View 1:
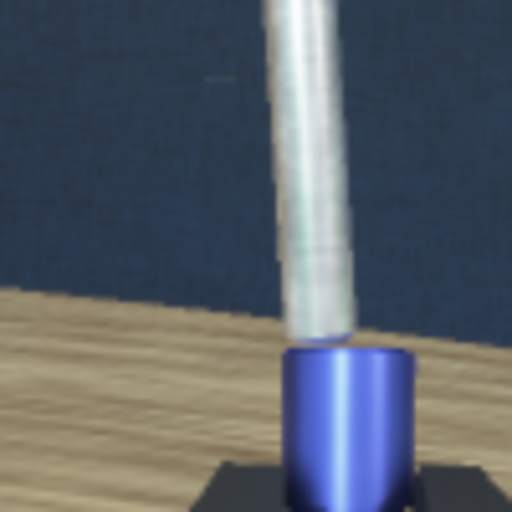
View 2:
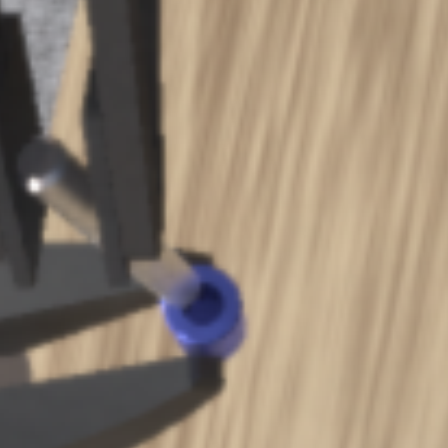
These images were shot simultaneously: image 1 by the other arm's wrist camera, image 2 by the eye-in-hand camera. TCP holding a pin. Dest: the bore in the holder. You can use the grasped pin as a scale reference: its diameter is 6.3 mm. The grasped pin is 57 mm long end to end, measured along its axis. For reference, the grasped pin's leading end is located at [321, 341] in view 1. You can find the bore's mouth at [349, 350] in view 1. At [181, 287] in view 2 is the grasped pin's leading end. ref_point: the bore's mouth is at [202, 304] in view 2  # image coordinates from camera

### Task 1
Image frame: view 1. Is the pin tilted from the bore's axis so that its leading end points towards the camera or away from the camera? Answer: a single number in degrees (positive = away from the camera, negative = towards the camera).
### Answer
11
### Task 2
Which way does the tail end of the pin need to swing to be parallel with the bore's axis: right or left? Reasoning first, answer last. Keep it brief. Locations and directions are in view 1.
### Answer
Leading end at [321, 341]
20 mm back along its center line: [307, 113]
If it were straight, that would be at [321, 117]
The difference has a component of 14.0 px left
At about 11.46 px/mm, that's 14.0 / 11.46 = 1.2 mm
Its tail end leans asin(1.2 / 20) = 3° that way, so its leading end points right
Final answer: Right
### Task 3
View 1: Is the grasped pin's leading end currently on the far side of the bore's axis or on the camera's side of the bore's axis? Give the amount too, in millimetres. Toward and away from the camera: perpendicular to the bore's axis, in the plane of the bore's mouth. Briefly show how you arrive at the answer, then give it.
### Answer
Leading end at [321, 341], bore at [349, 350]
Gap along the axis ≈ 0.6 mm
Pushed straight in, it lands at [321, 348]
Its miss has a component of 1.7 px towards the camera
Scale that way ≈ 0.56 px/mm
Offset = 1.7 / 0.56 = 3.0 mm
Final answer: Camera's side, 3.0 mm
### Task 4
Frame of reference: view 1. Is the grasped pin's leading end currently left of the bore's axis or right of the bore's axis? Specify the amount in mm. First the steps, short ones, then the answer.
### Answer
Leading end at [321, 341], bore at [349, 350]
Gap along the axis ≈ 0.6 mm
Pushed straight in, it lands at [321, 348]
Its miss has a component of 28.1 px left
Scale that way ≈ 11.28 px/mm
Offset = 28.1 / 11.28 = 2.5 mm
Final answer: Left, 2.5 mm
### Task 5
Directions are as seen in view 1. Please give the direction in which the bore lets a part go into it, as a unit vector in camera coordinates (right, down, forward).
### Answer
[-0.01, 1.00, 0.09]
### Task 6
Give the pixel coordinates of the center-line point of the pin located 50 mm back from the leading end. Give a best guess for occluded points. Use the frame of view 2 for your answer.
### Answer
[60, 180]
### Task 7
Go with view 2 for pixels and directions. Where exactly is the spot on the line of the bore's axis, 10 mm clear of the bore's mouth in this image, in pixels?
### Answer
[198, 291]
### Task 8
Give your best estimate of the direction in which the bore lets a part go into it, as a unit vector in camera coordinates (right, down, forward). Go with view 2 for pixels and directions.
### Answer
[-0.01, 0.14, 0.99]
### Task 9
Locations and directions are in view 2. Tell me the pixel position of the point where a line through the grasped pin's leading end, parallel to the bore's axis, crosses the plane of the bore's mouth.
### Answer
[181, 288]
